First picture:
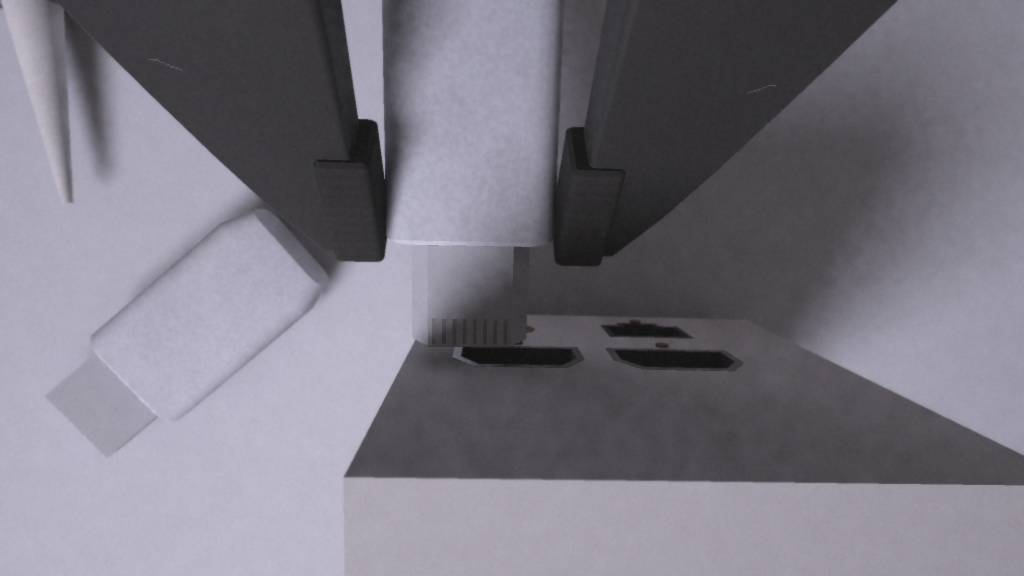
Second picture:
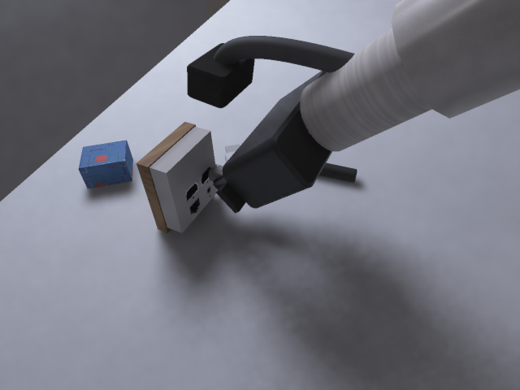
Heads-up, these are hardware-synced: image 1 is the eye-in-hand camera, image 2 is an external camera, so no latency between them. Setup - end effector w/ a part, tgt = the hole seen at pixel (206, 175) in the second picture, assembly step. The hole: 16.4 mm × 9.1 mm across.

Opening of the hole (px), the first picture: (518, 356)
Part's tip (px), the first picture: (469, 338)
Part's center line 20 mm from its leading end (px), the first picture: (471, 194)
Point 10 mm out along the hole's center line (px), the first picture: (520, 286)
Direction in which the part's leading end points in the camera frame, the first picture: [-0.03, 0.97, 0.23]
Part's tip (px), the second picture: (212, 171)
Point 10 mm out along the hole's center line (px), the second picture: (215, 178)
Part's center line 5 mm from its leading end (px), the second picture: (217, 172)
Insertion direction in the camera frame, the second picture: [-0.89, -0.28, 0.36]
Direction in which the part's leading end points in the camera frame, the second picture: [-0.88, -0.22, 0.41]
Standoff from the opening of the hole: 0.3 cm
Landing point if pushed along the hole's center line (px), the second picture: (210, 170)
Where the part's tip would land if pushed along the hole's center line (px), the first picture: (469, 356)

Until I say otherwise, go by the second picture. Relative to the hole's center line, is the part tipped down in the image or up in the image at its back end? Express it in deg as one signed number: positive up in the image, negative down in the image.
+3.2

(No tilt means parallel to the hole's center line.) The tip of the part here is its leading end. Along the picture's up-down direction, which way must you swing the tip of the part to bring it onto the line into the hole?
Upward

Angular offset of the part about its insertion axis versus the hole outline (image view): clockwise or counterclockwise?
counterclockwise

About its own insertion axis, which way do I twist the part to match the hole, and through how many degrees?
Clockwise, through 1.8 degrees.

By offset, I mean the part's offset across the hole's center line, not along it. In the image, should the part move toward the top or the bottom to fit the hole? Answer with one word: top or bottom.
bottom

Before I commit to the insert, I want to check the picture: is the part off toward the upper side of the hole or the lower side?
It's off toward the upper side in the picture.

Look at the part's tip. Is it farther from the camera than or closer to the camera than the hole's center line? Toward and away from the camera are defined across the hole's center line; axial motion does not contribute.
Farther

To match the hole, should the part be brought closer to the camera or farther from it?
Closer

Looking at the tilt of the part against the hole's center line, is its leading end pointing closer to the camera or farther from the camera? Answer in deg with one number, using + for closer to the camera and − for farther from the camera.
-3.0

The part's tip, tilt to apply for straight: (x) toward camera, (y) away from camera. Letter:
x
